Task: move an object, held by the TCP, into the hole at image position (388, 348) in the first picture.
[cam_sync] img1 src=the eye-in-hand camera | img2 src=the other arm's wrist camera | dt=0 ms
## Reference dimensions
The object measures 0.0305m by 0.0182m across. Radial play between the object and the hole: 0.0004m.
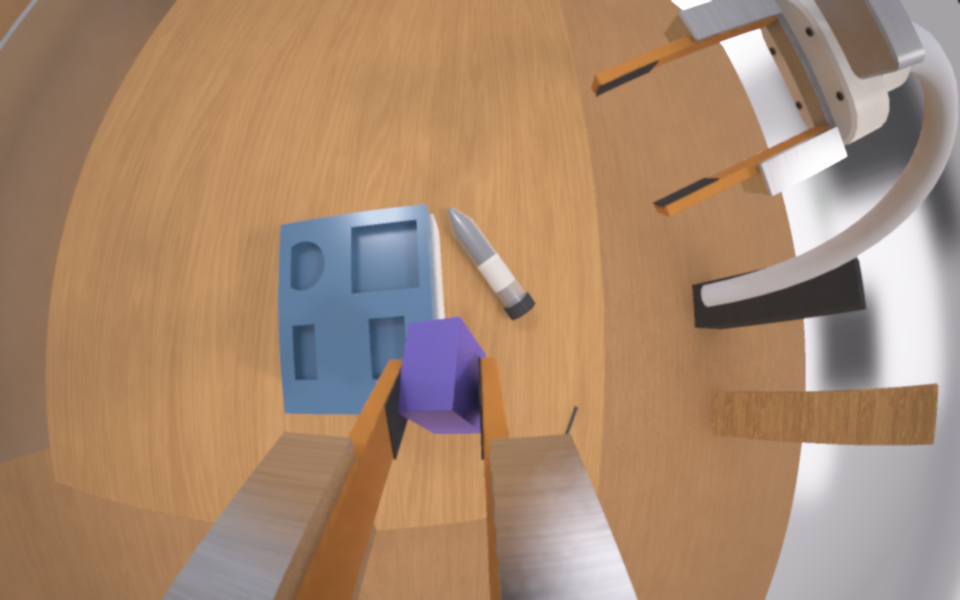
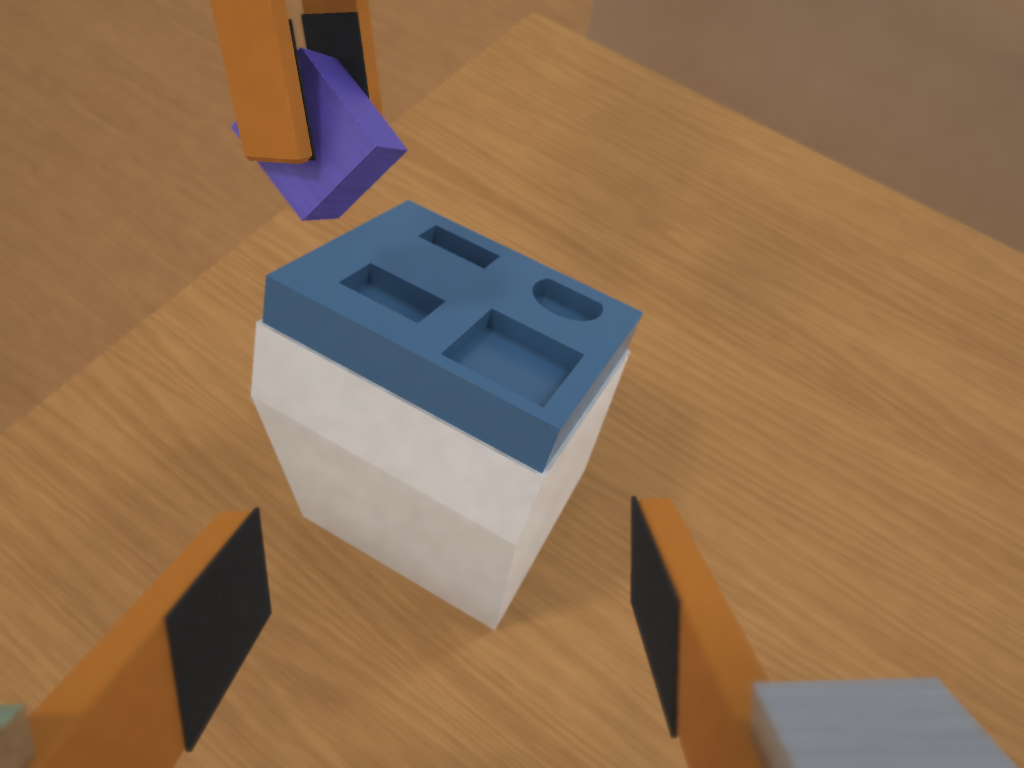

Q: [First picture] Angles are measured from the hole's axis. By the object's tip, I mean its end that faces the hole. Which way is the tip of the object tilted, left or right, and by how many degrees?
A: Right, 18 degrees
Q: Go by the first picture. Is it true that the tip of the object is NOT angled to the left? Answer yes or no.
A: yes
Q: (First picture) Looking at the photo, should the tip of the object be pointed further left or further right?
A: It should be pointed further left.
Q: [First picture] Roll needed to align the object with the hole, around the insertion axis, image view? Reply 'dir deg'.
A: ccw 3
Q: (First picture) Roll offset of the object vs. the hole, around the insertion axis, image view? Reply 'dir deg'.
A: cw 3
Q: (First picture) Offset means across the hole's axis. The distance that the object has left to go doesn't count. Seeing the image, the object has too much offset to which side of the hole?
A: The right
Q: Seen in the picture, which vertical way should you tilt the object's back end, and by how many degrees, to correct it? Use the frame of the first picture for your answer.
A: Down, 26°
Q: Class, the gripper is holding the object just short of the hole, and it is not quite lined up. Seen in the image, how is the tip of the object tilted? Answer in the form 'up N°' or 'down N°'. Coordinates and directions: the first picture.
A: down 26°
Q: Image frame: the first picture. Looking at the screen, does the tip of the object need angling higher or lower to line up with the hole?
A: Higher
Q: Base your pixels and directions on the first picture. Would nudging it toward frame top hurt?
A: No
